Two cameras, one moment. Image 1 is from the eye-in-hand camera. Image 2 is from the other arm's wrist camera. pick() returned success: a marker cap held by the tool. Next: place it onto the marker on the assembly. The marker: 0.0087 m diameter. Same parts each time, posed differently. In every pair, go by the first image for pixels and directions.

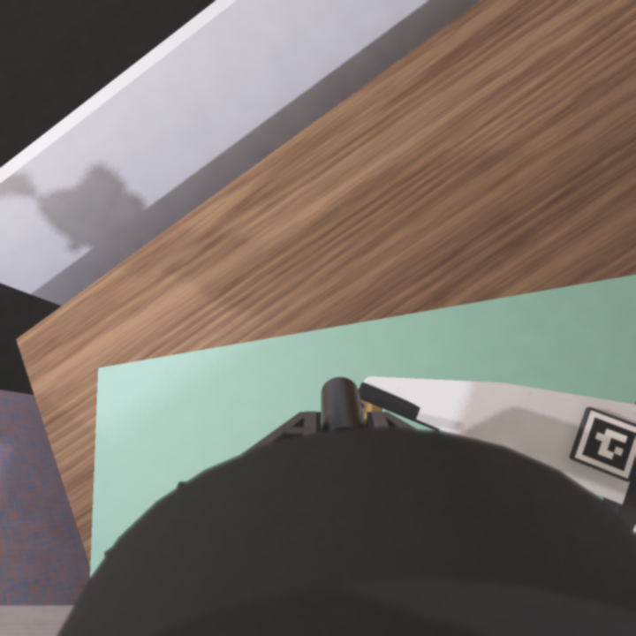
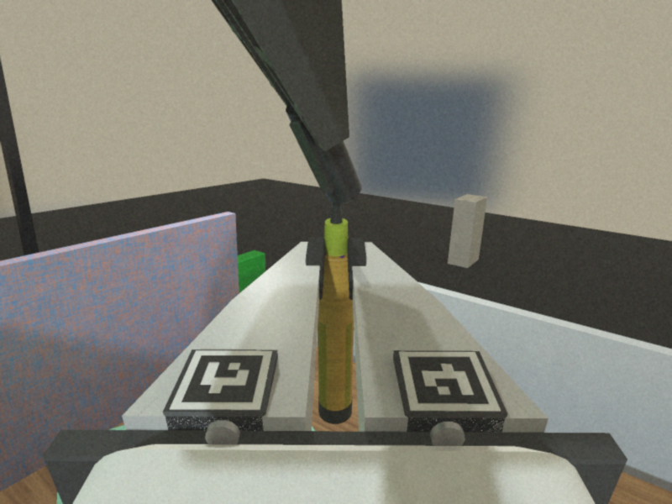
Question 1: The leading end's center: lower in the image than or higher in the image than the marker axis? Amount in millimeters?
higher, 3 mm
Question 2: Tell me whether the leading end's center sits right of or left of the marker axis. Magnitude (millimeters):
0 mm
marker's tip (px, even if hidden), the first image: (341, 404)
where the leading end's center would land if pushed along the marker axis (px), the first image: (341, 394)
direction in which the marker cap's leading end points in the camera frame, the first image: [0.00, -0.26, 0.97]

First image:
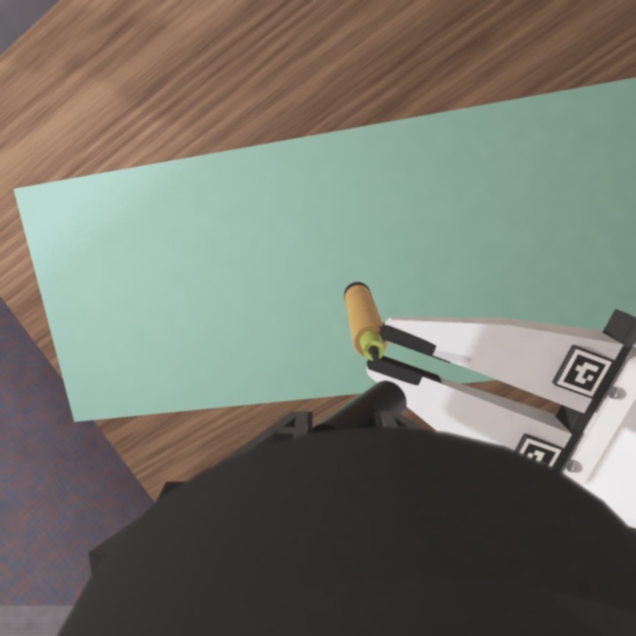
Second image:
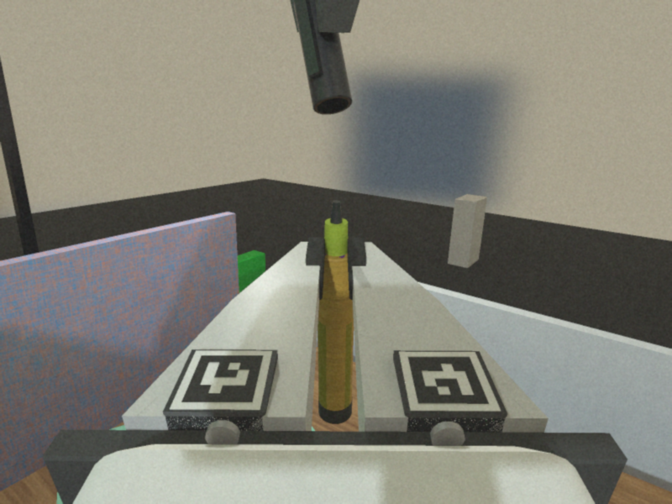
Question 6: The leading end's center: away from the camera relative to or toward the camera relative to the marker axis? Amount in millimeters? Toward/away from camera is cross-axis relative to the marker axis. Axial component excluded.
away, 2 mm
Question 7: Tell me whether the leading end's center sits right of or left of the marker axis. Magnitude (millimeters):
0 mm
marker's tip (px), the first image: (375, 357)
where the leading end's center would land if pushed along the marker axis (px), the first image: (378, 362)
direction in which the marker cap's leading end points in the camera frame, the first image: [0.56, -0.22, 0.80]

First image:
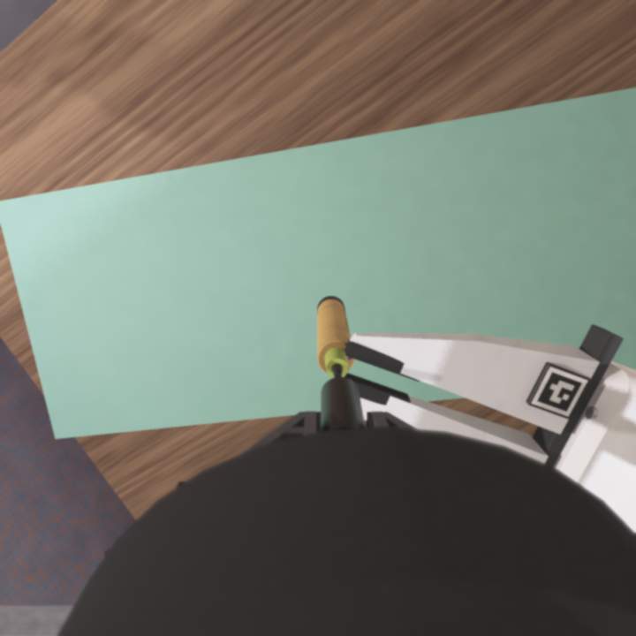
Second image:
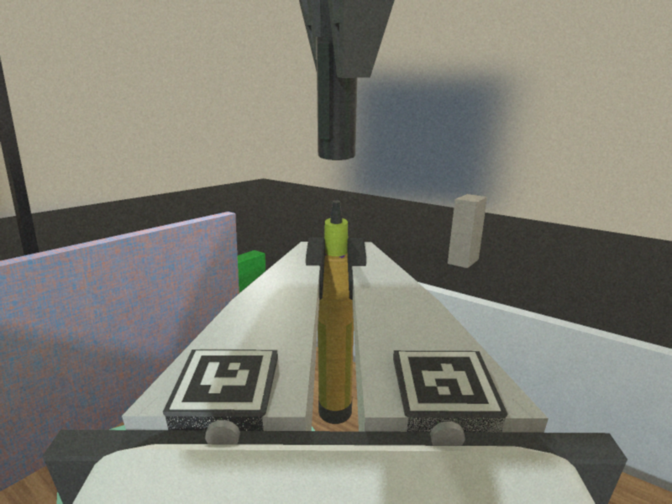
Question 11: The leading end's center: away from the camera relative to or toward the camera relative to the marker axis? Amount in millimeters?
0 mm
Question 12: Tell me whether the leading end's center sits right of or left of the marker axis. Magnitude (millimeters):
0 mm
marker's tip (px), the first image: (337, 376)
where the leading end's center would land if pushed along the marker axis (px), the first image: (337, 376)
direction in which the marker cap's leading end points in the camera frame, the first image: [0.00, -0.26, 0.97]
